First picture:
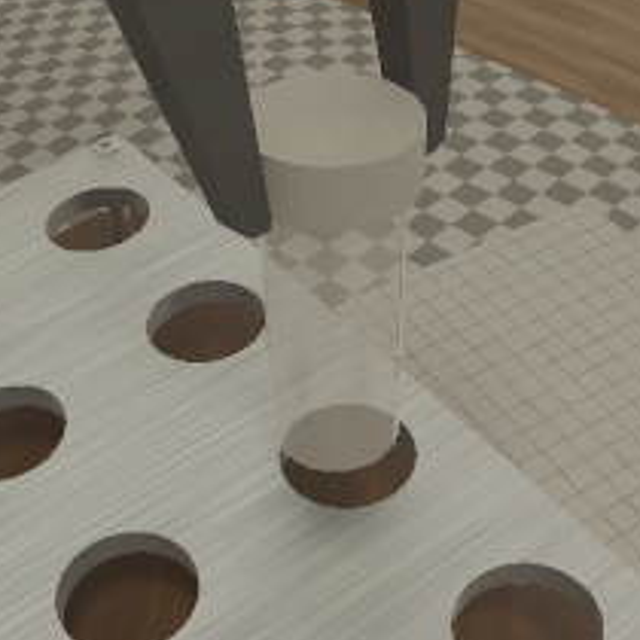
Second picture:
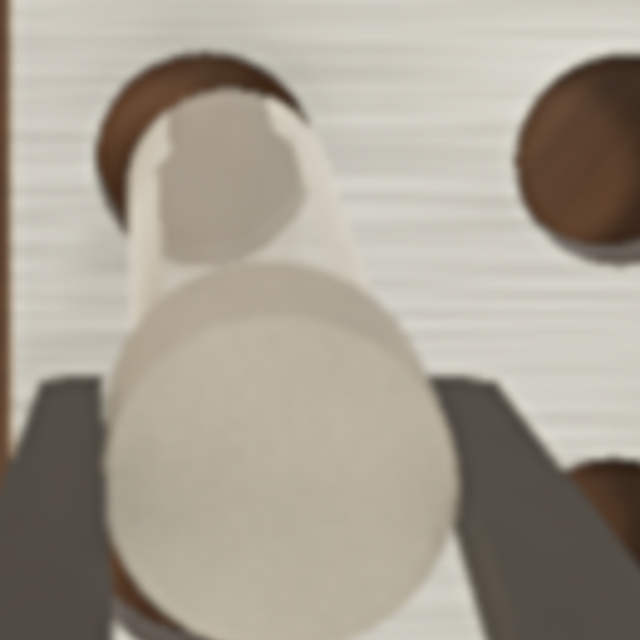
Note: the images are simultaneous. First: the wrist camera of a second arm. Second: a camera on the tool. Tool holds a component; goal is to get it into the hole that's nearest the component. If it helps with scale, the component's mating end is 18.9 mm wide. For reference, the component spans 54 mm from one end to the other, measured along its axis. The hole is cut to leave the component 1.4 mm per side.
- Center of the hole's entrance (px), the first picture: (347,454)
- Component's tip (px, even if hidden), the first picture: (335,429)
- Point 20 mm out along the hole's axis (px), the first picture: (343,363)
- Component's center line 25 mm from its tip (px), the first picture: (333,302)
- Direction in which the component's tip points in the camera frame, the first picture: [-0.01, 0.63, 0.78]
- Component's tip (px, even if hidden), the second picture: (230,186)
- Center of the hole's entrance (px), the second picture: (204,158)
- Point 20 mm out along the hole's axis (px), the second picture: (223,236)
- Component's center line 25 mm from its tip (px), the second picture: (248,297)
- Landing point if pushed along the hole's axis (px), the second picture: (223,161)
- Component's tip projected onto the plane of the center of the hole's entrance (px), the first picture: (337,458)
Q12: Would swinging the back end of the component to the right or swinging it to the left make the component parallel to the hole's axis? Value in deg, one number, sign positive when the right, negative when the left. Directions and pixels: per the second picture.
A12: 2
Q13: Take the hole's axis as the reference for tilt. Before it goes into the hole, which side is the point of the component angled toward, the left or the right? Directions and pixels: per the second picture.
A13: It's angled toward the right.
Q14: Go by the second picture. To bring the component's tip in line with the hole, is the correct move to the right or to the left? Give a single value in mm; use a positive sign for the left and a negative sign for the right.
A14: 2
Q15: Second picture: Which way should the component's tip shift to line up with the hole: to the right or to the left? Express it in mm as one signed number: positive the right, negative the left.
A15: -2
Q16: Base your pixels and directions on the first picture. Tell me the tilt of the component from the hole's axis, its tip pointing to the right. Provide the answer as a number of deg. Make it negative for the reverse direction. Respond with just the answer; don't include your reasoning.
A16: -2
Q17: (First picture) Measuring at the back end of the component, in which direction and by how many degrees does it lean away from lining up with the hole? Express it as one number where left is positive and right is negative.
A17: -2°
